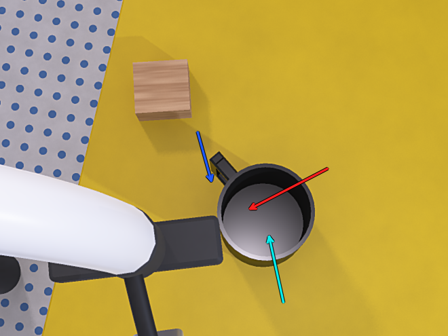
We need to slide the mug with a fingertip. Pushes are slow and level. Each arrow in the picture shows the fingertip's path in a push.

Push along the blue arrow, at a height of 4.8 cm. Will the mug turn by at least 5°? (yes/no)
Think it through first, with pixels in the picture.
The push goes from (197, 132) to (211, 180).
In the picture, it goes mostly down.
The center of mass is at (260, 214).
The push's line passes left of the center of mass.
Pushing down, left of the center of mass, turns it counterclockwise.
Answer: yes
